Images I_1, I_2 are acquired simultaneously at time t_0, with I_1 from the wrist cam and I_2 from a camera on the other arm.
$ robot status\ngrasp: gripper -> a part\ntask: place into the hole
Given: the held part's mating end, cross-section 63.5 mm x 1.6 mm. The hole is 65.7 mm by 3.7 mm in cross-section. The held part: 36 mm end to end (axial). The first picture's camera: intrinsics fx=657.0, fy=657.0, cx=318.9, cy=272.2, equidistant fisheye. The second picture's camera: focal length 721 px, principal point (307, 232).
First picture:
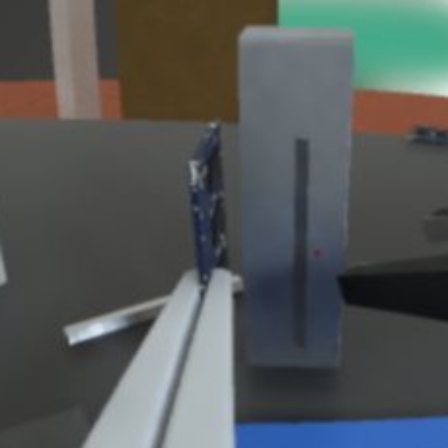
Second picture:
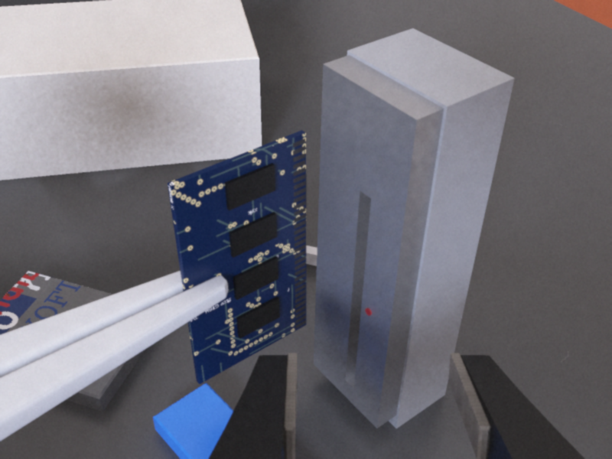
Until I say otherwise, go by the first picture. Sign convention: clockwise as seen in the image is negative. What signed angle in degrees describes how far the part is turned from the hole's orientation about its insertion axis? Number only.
2
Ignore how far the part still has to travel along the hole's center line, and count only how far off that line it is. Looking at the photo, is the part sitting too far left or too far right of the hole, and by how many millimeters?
Too far left, 21.9 mm
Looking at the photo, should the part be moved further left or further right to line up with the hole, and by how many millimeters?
Further right, 21.9 mm
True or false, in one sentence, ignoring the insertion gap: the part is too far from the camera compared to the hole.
False, it is not too far from the camera.
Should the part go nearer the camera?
No
